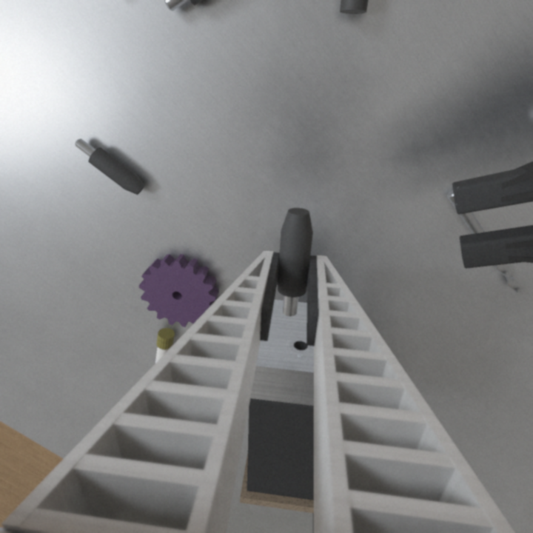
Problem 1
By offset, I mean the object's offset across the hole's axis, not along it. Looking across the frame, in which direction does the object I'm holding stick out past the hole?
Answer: To the left.
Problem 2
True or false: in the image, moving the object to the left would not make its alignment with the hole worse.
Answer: False
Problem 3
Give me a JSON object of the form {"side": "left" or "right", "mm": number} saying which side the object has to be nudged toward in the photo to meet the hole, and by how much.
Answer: {"side": "right", "mm": 5.5}
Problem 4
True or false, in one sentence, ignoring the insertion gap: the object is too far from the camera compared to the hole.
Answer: False, it is not too far from the camera.
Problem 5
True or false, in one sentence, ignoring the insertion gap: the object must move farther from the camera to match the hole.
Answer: True, it must move farther from the camera.
